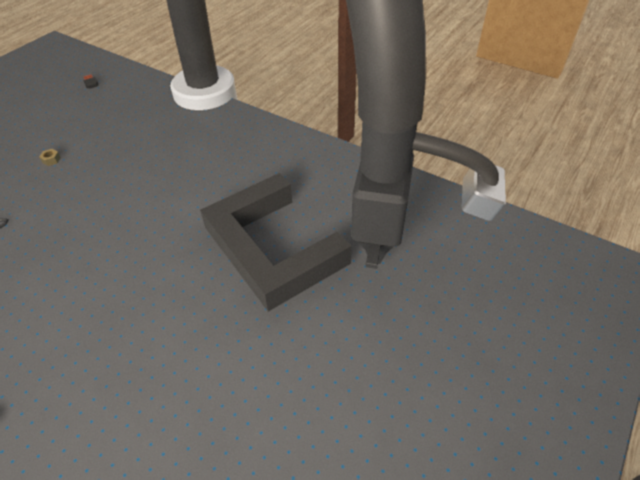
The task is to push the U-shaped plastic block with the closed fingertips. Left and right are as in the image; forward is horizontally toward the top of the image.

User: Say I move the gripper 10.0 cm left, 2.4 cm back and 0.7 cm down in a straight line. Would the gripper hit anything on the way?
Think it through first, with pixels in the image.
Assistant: Path of the gripper's tip: [376, 258] to [275, 283]
Height above the table: 1.3 cm to 0.6 cm
After 1.9 cm, a finger hits the U-shaped plastic block at [351, 245].
Answer: Yes.
